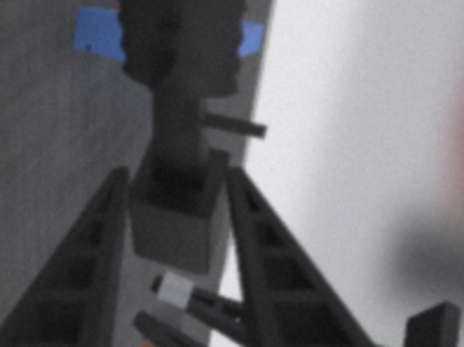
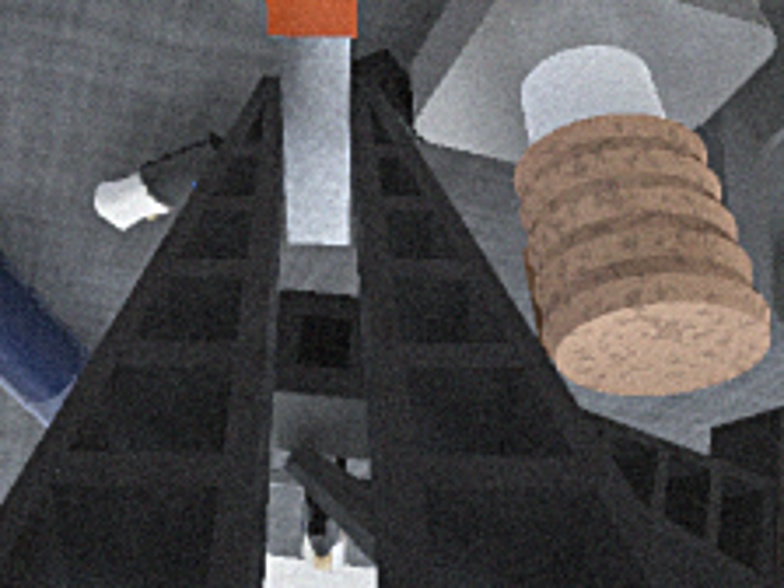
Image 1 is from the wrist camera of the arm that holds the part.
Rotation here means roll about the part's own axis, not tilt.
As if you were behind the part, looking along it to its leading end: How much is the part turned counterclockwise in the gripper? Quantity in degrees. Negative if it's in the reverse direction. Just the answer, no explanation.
-18

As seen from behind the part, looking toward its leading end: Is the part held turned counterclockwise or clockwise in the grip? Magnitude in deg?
Clockwise, 18°

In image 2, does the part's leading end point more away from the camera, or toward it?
Toward

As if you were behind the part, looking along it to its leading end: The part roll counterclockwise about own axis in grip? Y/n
No

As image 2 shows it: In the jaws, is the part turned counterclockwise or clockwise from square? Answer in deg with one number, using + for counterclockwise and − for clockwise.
+18
